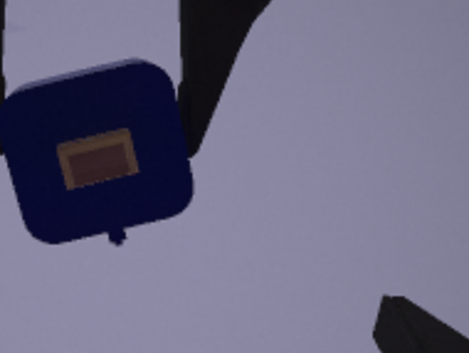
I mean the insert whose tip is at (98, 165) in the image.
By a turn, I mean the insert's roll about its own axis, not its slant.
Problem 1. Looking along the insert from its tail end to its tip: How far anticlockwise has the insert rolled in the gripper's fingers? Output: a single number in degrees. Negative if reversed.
-15

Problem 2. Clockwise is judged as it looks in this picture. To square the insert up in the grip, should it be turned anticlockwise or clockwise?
clockwise
